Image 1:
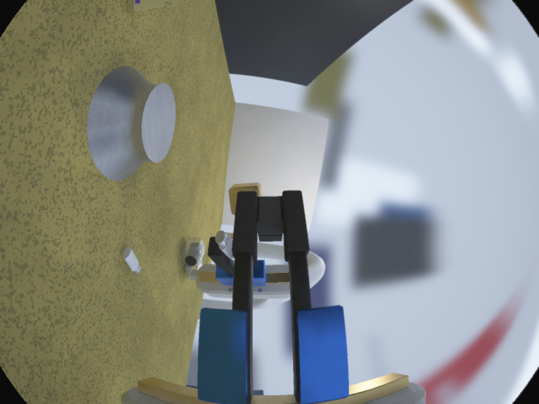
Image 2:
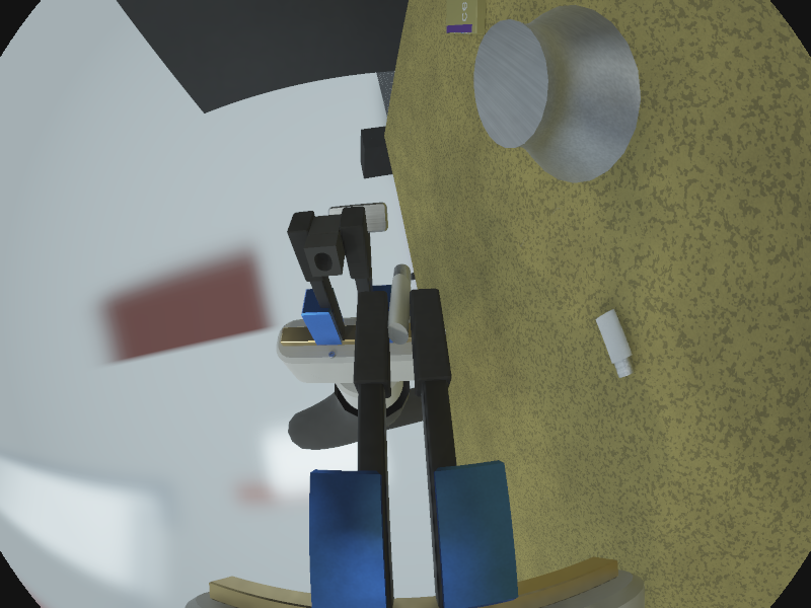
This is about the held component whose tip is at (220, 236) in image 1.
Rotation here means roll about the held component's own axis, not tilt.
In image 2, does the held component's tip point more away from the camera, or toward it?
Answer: away
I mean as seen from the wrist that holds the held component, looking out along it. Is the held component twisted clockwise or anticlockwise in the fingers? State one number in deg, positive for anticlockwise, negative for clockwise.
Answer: 8
